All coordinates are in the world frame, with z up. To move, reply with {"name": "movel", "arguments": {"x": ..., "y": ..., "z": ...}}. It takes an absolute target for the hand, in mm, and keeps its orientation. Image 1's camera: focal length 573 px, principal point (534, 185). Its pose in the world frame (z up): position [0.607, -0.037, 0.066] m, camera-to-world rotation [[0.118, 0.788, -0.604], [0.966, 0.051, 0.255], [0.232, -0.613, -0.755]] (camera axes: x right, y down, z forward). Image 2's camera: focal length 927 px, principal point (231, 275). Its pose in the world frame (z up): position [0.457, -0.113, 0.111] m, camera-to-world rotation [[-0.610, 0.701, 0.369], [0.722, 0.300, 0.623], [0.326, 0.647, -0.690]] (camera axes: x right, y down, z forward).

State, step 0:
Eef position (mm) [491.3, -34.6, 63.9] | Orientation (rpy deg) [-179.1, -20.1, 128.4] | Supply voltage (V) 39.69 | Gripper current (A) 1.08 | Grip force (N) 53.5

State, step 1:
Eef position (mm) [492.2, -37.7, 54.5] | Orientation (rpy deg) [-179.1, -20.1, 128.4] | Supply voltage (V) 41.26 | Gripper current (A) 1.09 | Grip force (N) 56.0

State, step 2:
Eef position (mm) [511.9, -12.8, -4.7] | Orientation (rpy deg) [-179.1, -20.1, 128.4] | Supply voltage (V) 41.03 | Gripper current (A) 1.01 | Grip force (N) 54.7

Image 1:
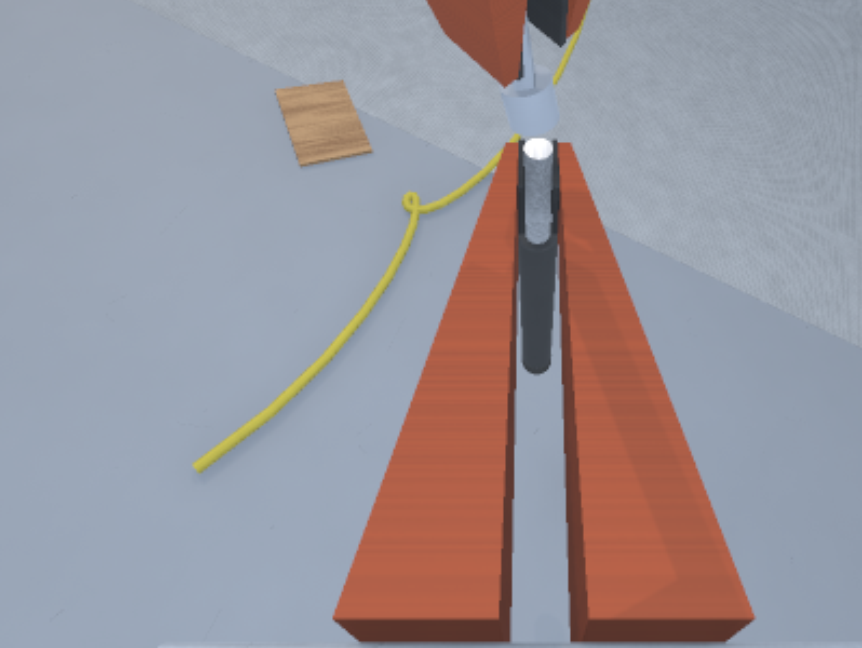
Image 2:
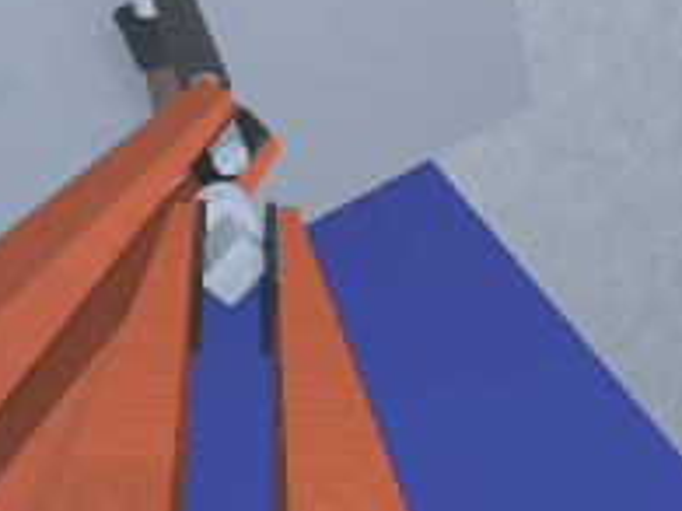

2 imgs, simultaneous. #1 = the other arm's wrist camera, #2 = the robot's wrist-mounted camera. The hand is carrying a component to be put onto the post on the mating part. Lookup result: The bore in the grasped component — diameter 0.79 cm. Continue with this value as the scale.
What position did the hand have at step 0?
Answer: [491.3, -34.6, 63.9]
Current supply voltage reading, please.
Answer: 41.03 V
